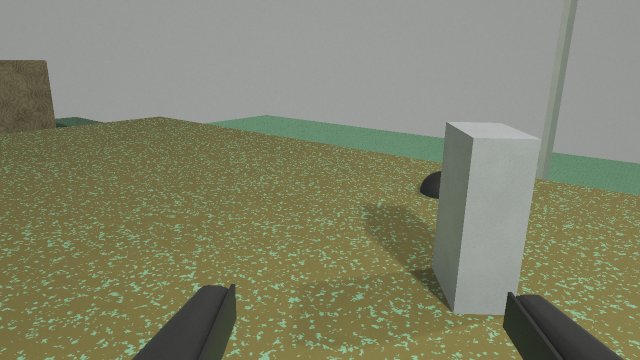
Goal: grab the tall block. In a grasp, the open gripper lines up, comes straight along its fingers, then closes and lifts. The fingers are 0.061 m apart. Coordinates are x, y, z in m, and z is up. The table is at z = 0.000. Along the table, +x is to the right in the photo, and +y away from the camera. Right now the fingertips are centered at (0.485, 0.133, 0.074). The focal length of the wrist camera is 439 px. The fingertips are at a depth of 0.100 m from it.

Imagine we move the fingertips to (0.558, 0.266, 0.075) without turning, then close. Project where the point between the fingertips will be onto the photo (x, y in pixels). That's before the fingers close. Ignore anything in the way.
(481, 165)

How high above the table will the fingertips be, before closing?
0.075 m

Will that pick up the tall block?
Yes
